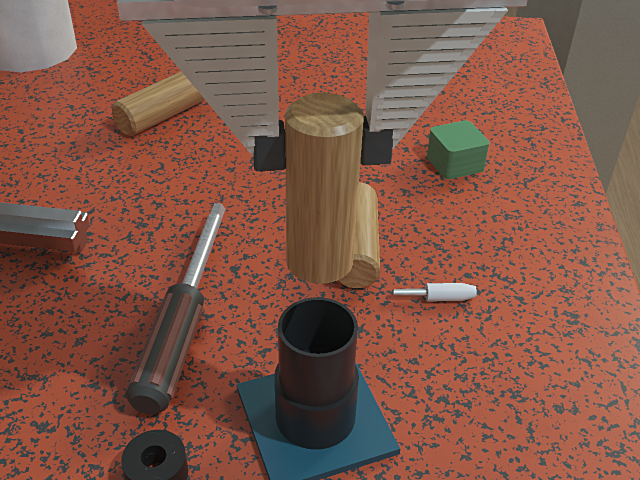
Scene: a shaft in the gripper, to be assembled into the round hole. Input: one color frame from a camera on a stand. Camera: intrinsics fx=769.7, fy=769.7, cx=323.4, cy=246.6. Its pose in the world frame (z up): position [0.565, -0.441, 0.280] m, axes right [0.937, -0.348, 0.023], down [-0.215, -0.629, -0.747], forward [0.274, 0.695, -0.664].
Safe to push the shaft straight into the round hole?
Yes. It's lined up and straight, so slide it straight in.
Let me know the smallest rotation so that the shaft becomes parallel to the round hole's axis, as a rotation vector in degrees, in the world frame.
[0, 0, 0]
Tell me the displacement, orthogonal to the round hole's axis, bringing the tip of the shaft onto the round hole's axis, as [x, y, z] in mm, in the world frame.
[0.0, 0.0, 0.0]
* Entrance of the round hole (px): (317, 325)
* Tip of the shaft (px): (319, 264)
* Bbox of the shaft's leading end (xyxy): [291, 245, 347, 283]
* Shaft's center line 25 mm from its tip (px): (321, 210)
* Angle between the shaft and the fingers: 1 degree
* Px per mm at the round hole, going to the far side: 1.9
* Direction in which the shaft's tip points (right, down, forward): [-0.03, 0.75, 0.66]
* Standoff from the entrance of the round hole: 33 mm
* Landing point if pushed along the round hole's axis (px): (317, 325)
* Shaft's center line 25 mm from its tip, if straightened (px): (320, 210)
